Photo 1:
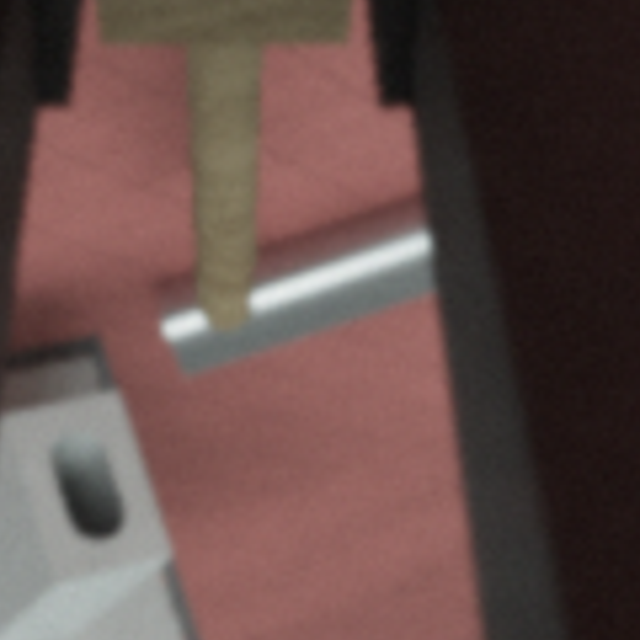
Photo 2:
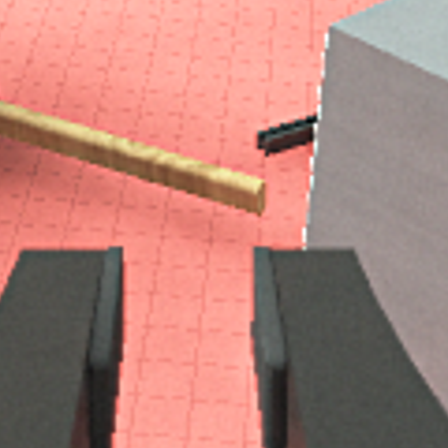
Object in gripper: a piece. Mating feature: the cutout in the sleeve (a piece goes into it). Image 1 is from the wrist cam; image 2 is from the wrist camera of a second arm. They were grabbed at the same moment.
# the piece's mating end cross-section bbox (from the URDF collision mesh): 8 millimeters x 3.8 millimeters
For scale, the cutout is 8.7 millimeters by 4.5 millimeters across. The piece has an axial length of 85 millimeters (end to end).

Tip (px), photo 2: (262, 198)
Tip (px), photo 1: (224, 274)
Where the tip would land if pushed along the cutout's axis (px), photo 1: (140, 367)
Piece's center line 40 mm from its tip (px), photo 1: (224, 78)
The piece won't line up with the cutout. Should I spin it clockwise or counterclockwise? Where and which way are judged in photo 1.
Spin it 18° counterclockwise.
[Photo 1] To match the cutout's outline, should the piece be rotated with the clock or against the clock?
against
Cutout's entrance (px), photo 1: (87, 486)
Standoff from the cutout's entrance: 20.9 mm
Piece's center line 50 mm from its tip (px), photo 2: (24, 125)
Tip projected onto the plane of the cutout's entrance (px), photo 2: (351, 249)
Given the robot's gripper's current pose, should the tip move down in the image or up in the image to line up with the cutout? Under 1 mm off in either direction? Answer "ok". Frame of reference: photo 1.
Down
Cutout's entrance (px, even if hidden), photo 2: (329, 225)
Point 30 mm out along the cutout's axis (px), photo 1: (209, 362)
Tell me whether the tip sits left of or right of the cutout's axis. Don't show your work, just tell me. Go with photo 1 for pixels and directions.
Right
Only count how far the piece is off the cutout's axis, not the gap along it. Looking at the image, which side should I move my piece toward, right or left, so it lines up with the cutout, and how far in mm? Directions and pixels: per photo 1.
Left, 3.9 mm
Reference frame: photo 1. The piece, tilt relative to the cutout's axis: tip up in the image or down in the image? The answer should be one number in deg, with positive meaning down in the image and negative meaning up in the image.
-6
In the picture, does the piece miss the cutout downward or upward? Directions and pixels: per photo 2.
It misses downward in the picture.
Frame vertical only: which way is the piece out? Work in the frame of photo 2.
Toward the bottom
